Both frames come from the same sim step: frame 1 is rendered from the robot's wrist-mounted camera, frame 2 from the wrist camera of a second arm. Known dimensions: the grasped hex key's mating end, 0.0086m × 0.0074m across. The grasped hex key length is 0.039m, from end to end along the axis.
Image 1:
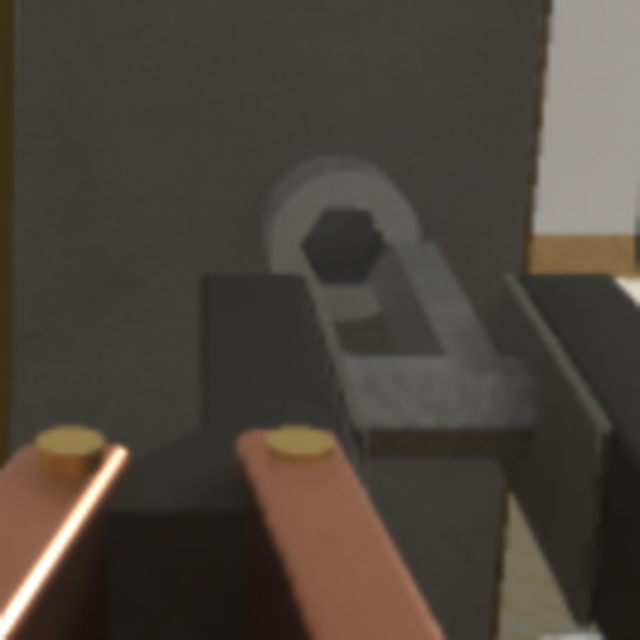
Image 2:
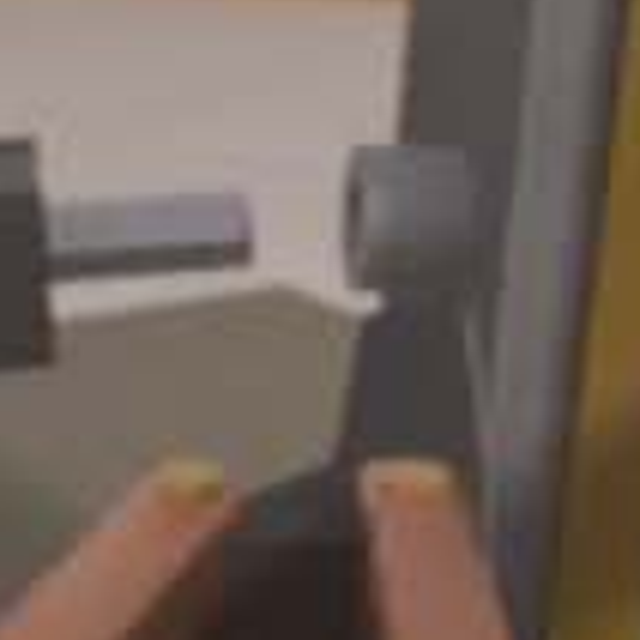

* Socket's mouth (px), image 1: (344, 247)
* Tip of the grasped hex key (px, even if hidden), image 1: (409, 275)
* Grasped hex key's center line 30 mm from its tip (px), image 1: (463, 387)
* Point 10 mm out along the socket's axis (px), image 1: (355, 266)
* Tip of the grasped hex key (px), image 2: (248, 228)
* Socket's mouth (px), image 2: (354, 217)
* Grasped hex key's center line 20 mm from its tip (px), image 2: (57, 243)
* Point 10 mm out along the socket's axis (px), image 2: (262, 213)
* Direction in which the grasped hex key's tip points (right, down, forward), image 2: [0.98, -0.09, 0.18]
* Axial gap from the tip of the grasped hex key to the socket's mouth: 12.1 mm
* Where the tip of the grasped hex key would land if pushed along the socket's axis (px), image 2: (362, 232)
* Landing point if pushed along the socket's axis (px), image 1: (392, 251)

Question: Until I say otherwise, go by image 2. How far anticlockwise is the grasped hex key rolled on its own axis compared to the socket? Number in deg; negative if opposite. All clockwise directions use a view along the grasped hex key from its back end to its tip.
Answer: 1

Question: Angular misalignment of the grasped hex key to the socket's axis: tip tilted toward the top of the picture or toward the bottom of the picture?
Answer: Up

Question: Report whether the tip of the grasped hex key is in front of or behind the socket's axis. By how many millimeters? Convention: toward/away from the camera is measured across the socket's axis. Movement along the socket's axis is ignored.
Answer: In front, 4.9 mm

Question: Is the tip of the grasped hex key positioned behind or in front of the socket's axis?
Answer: In front

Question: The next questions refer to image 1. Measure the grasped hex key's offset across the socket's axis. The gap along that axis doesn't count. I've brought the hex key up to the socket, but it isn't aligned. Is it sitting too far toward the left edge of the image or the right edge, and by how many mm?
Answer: The right edge, 5.1 mm
